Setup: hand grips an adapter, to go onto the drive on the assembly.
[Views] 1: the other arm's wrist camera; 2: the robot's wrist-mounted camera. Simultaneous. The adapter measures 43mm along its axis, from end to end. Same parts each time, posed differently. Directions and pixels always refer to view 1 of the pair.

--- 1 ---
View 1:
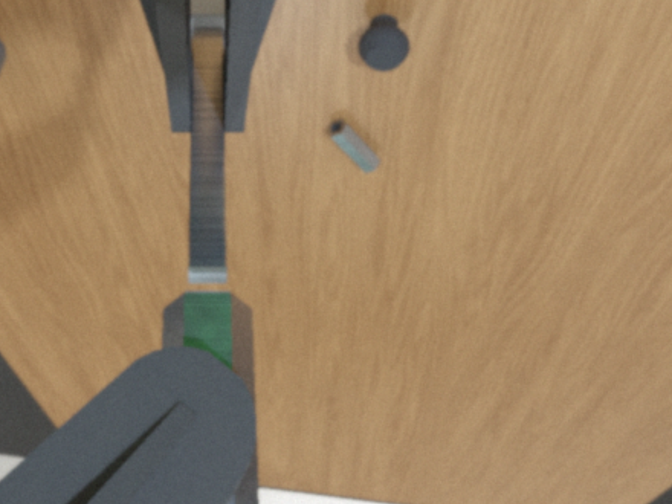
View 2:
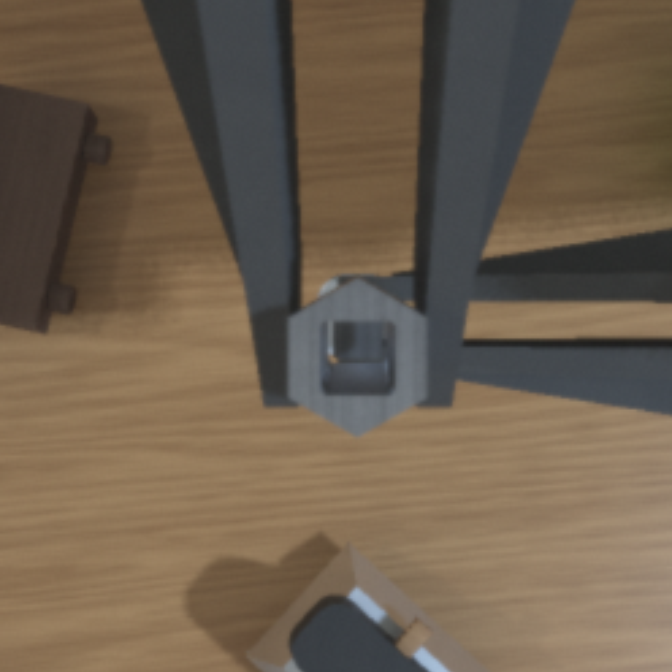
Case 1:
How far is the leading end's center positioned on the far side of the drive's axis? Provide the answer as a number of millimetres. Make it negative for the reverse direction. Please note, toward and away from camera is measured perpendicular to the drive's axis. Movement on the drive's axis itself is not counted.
0.0

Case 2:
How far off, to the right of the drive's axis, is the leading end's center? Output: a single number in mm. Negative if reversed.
0.0

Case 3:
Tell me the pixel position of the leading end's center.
(207, 306)

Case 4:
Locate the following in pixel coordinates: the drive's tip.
(207, 275)

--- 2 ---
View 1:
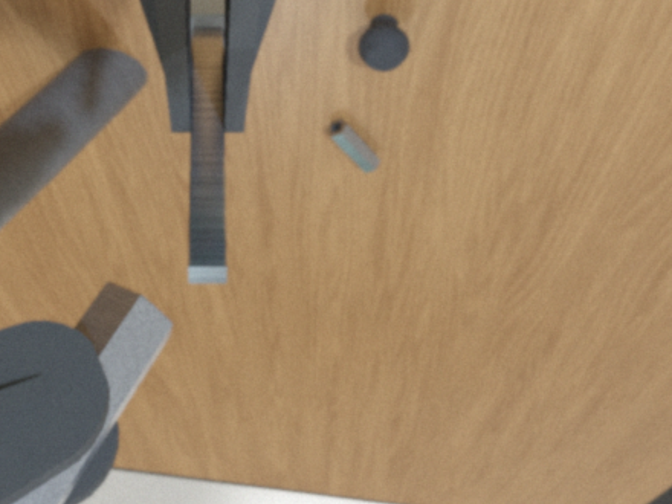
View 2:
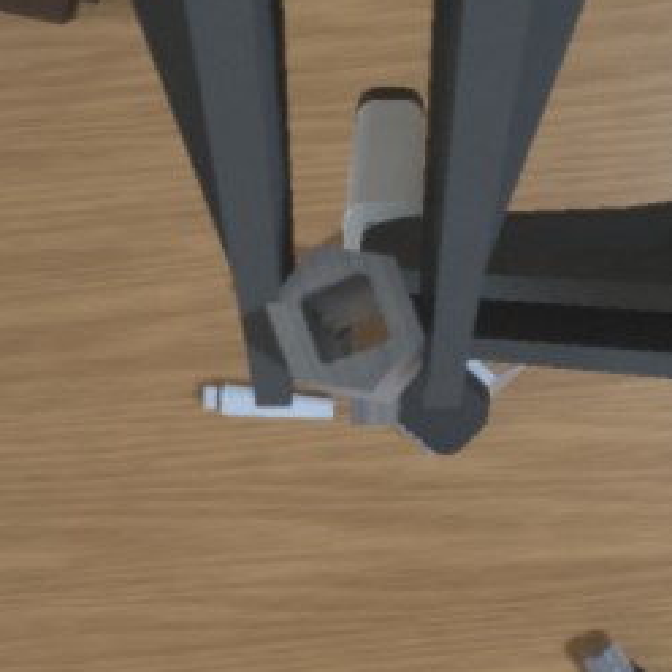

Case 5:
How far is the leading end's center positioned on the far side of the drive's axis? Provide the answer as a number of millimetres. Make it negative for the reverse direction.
0.7

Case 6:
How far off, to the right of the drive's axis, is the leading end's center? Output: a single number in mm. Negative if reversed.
-10.9

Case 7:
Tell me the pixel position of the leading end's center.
(139, 308)

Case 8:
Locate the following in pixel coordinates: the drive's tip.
(207, 275)

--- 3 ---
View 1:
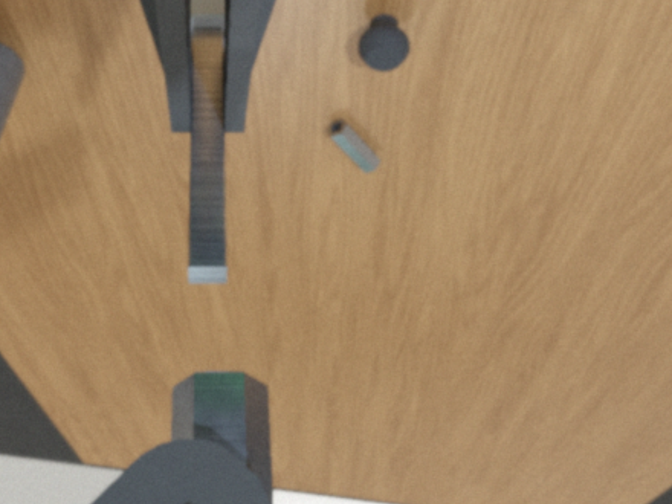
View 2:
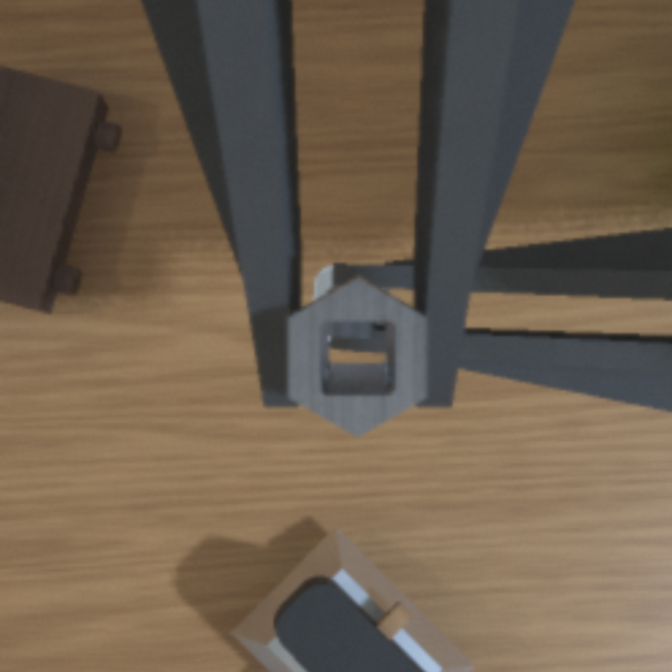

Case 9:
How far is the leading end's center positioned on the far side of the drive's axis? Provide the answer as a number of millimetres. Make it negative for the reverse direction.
-1.2

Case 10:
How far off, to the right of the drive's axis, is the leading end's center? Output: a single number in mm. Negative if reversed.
1.9

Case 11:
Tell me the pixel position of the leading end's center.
(220, 384)

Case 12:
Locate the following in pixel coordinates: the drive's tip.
(207, 275)
